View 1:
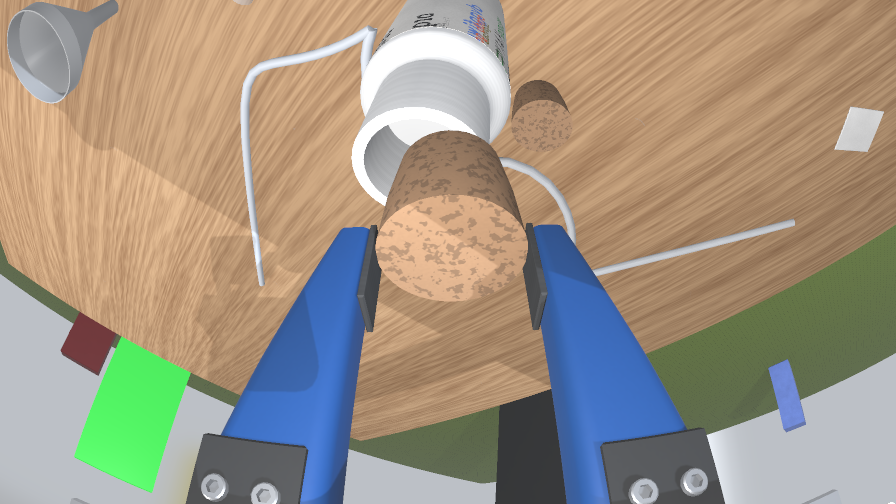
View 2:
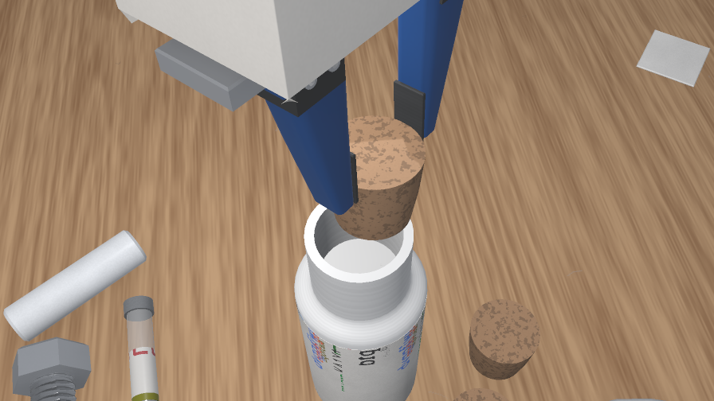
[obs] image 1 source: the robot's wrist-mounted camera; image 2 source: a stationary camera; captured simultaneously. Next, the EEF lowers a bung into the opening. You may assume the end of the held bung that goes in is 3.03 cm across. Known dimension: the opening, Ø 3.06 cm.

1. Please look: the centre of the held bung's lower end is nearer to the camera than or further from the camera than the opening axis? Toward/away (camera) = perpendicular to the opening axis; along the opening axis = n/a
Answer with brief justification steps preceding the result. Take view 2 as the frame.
View 2: leading end at [372, 209], opening at [358, 233]
View 1: leading end at [450, 174], opening at [419, 167]
Let g be the gap along the axis, d the offset away from view 2's camera, and s the offset to the right in view 2
s ≈ 5.0 mm
In view 2 it looks 8.2 mm out along the axis: 0.52 g + 0.85 d - 0.02 s = 8.2
In view 1 it looks 0.1 mm out along the axis: 0.63 g - 0.63 d + 0.46 s = 0.1
Solving: g = 3.9 mm, d = 7.4 mm
So: Further

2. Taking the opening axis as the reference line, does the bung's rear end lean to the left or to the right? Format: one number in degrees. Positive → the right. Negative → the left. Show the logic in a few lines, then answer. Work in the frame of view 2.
Leading end at [372, 209]
20 mm back along its center line: [373, 169]
If it were straight, that would be at [372, 174]
The difference has a component of 1.1 px to the right
At about 3.14 px/mm, that's 1.1 / 3.14 = 0.4 mm
Its rear end leans asin(0.4 / 20) = 1° that way, so its leading end points to the left
So: 1

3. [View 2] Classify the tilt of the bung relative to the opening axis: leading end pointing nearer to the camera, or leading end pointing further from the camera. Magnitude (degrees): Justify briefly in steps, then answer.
If it were straight, the bung would be seen about 33° from end-on
It's seen about 39° from end-on
Its rear end leans 39 - 33 = 6° further from the camera, so its leading end points nearer to the camera
So: 6° nearer

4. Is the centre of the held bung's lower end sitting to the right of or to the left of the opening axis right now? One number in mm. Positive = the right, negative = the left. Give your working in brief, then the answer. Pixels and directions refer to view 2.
Leading end at [372, 209], opening at [358, 233]
Gap along the axis ≈ 3.9 mm
Pushed straight in, it lands at [372, 215]
Its miss has a component of 14.4 px to the right
Scale that way ≈ 2.91 px/mm
Offset = 14.4 / 2.91 = 4.9 mm
So: 4.9
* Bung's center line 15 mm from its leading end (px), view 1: [451, 212]
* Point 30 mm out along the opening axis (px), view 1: [401, 251]
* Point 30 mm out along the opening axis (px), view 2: [356, 182]
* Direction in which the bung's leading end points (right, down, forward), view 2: [0.01, 0.64, 0.77]
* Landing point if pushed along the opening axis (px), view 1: [451, 165]

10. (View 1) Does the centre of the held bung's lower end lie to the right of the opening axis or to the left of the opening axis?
Right
